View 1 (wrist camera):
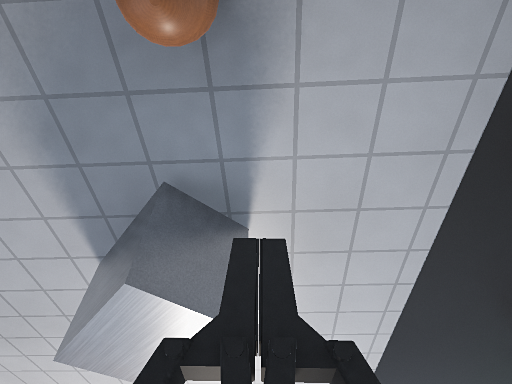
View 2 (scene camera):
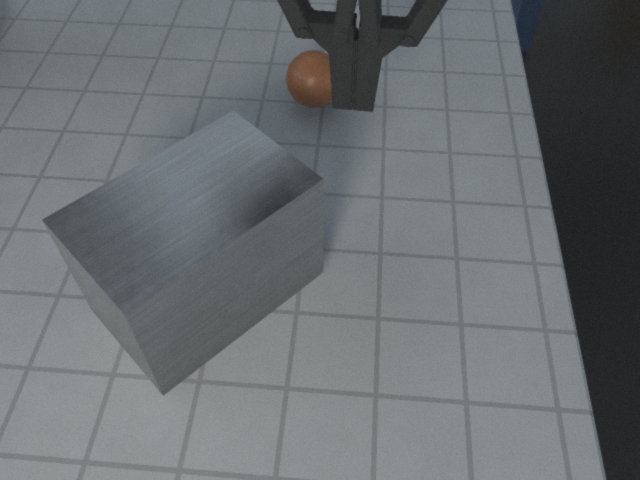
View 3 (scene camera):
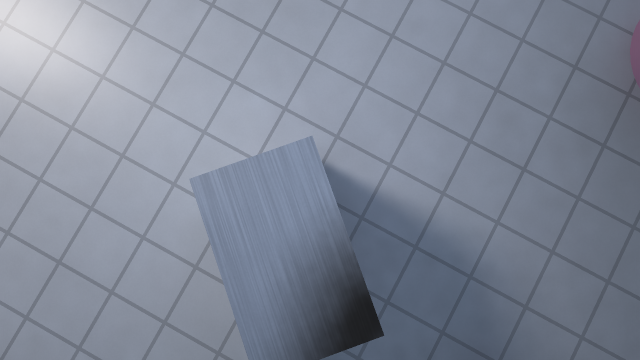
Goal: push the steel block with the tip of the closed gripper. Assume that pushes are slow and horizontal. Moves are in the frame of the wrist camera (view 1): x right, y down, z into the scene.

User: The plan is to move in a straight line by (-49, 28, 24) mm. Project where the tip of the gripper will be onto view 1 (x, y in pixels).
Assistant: (144, 301)

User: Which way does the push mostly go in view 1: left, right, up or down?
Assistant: left

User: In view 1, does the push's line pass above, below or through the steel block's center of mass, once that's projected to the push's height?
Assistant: Above it

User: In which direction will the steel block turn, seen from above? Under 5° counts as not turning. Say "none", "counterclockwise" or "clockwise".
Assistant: counterclockwise

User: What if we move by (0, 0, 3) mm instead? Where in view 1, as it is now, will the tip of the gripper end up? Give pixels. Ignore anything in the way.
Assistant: (259, 245)

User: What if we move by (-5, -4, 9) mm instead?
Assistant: (246, 232)
